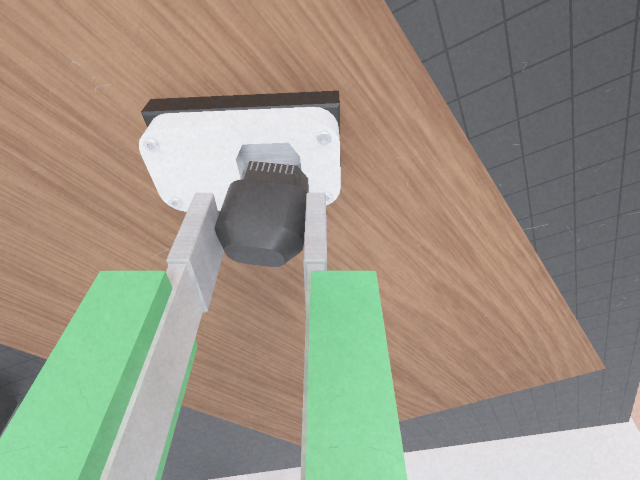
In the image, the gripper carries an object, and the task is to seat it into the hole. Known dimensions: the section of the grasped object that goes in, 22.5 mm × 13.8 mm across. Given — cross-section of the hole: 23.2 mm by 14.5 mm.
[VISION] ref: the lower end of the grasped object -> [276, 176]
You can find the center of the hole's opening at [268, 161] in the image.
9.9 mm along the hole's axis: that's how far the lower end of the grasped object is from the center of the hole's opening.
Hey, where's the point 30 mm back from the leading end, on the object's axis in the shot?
[255, 253]
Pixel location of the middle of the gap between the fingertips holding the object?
[264, 220]
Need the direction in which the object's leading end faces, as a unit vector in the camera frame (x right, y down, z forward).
[0.14, -0.85, 0.51]
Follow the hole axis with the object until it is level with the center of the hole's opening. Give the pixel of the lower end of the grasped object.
[278, 160]
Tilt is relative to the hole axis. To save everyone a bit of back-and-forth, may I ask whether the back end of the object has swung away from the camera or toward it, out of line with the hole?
Away
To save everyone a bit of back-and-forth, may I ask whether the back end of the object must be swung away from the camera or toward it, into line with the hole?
Toward
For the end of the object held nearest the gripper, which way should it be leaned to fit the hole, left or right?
right
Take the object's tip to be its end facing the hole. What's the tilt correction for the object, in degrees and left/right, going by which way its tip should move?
5° left
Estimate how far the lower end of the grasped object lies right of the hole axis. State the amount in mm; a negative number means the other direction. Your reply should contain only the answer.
+3.4
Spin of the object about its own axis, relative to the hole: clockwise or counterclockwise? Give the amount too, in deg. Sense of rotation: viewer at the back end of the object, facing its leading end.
Clockwise, 3°
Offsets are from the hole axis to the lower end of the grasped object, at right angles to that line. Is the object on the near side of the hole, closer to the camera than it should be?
Yes
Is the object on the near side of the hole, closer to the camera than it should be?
Yes
